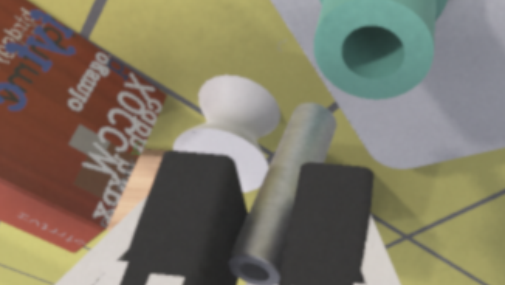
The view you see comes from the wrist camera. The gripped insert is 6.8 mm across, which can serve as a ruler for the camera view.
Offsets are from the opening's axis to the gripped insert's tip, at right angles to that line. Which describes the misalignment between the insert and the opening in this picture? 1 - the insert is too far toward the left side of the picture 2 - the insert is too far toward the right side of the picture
1
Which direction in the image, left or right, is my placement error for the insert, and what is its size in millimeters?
Left, 6.3 mm
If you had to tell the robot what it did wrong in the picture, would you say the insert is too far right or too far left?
I'd say it's too far left.
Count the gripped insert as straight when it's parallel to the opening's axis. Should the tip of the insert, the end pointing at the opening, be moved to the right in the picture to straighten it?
No
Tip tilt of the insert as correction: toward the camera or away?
As correction, the tip should be tilted 3° toward the camera.
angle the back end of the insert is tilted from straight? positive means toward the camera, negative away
+3°
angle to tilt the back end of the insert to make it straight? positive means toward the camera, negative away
-3°
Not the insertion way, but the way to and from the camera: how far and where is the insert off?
12.8 mm too far from the camera
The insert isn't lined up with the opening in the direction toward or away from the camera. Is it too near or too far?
Too far
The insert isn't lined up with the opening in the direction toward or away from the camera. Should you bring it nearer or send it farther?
Nearer
